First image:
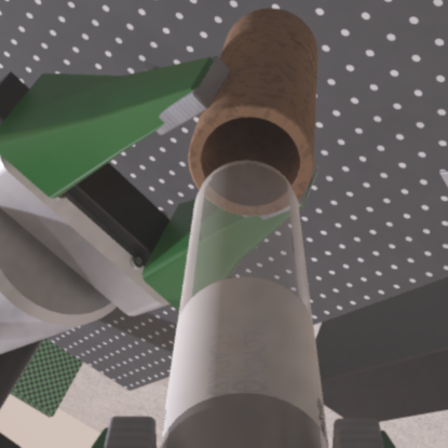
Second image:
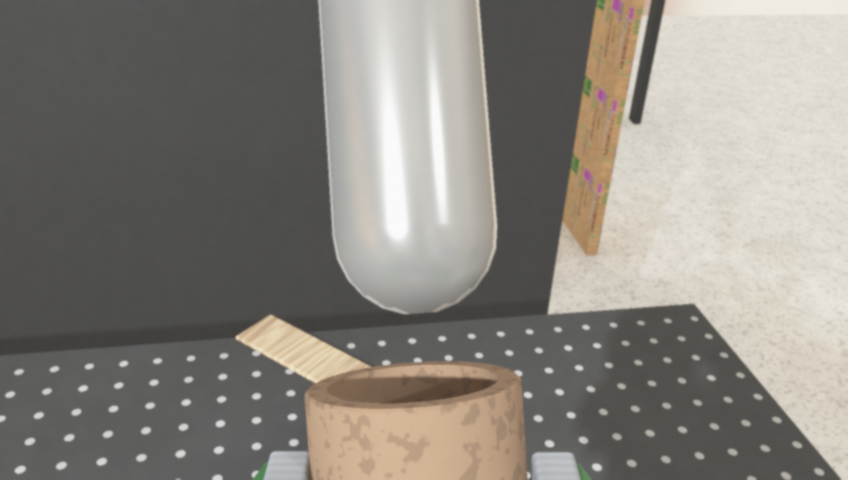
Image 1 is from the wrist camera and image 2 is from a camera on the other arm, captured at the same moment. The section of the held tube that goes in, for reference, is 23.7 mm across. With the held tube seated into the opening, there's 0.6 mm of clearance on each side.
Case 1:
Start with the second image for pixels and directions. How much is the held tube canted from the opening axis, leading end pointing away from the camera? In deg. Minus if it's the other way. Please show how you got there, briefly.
If it were straight, the held tube would be seen about 83° from end-on
It's seen about 90° from end-on
Its rear end leans 90 - 83 = 7° away from the camera, so its leading end points toward the camera
Answer: -7
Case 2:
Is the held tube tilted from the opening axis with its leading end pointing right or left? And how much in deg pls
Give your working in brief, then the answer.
Leading end at (420, 312)
30 mm back along its center line: (406, 107)
If it were straight, that would be at (406, 102)
The difference has a component of 0.3 px left
At about 6.92 px/mm, that's 0.3 / 6.92 = 0.0 mm
Its rear end leans asin(0.0 / 30) = 0° that way
Answer: 0°
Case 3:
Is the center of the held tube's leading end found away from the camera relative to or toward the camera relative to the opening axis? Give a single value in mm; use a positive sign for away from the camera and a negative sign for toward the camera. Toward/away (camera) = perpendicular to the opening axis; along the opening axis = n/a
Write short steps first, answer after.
The second image: leading end at (420, 312), opening at (412, 382)
The first image: leading end at (246, 191), opening at (250, 162)
Let g be the gap along the axis, d the offset away from the second image's camera, and s the offset to the right in the second image
s ≈ 1.8 mm
In the second image it looks 9.6 mm out along the axis: 0.98 g + 0.21 d = 9.6
In the first image it looks 6.8 mm out along the axis: 0.46 g - 0.69 d + 0.56 s = 6.8
Solving: g = 10.1 mm, d = -1.6 mm
Answer: -1.6
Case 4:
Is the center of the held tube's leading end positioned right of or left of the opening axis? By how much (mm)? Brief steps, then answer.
Leading end at (420, 312), opening at (412, 382)
Gap along the axis ≈ 10.2 mm
Pushed straight in, it lands at (425, 383)
Its miss has a component of 12.5 px right
Scale that way ≈ 6.92 px/mm
Offset = 12.5 / 6.92 = 1.8 mm
Answer: right, 1.8 mm
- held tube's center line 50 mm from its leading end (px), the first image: (245, 302)
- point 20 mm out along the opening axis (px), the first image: (243, 202)
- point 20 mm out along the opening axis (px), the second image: (403, 245)
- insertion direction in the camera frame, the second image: [0.07, 1.00, 0.02]
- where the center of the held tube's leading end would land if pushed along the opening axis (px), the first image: (250, 171)
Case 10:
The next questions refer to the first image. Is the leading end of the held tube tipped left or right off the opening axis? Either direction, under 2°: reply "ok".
left
